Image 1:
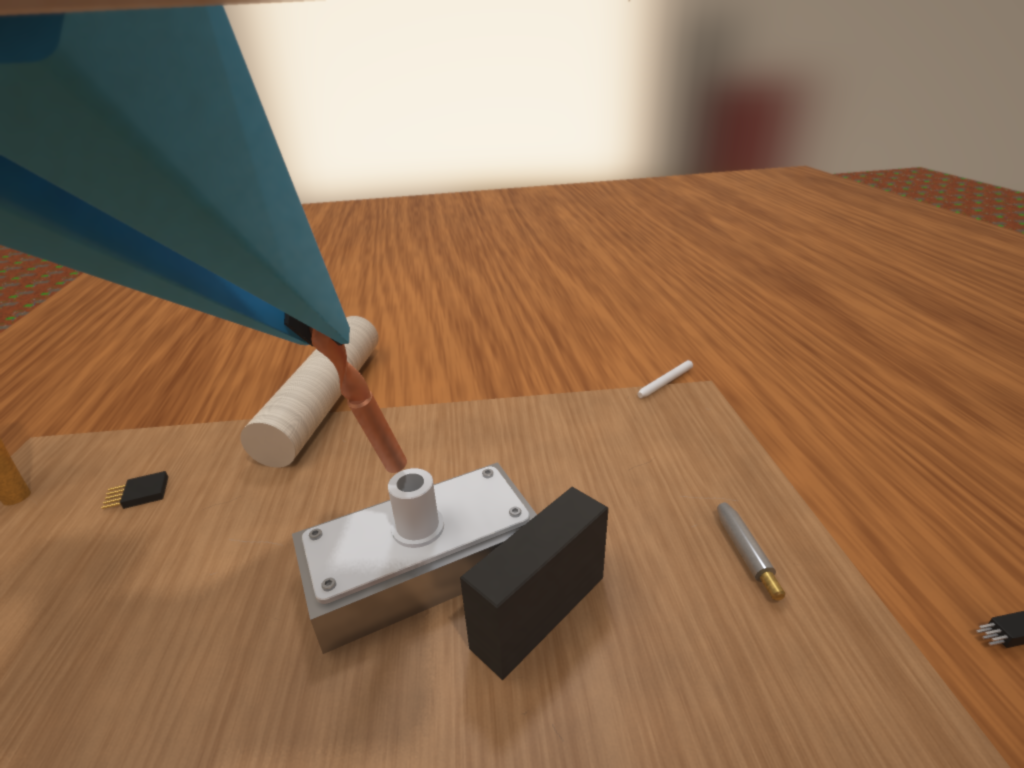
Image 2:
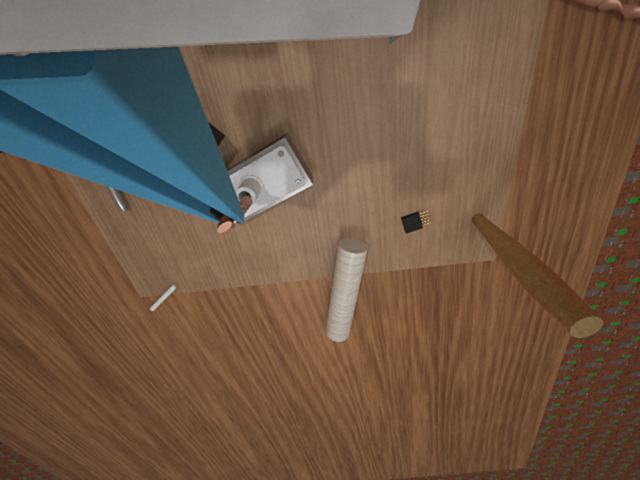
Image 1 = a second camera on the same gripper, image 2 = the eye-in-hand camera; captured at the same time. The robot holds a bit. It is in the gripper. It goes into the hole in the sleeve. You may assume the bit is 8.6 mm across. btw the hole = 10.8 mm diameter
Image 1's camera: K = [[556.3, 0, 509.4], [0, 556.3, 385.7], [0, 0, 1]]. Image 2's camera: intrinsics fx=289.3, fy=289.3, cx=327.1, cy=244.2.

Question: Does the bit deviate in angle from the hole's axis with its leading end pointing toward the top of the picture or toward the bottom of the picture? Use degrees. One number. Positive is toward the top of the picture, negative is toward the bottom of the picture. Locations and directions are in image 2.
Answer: -14
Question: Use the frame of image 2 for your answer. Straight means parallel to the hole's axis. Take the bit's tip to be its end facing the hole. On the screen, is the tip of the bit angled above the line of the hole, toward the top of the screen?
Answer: No
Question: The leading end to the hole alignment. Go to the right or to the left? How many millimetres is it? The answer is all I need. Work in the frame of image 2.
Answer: Left, 3.9 mm
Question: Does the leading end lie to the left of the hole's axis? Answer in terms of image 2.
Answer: No
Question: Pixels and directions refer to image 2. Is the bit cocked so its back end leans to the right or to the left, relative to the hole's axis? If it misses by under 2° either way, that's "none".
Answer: Right
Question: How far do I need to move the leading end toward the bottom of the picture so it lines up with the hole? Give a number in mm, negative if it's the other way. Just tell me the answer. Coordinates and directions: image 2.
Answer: 0.3
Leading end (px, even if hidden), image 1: [396, 464]
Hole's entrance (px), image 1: [410, 482]
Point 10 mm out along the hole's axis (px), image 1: [406, 462]
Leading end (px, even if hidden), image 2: [247, 201]
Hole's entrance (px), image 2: [245, 197]
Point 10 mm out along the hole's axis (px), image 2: [241, 202]
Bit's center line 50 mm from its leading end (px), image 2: [236, 213]
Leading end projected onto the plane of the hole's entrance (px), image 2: [249, 196]
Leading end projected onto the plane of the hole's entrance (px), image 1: [400, 483]
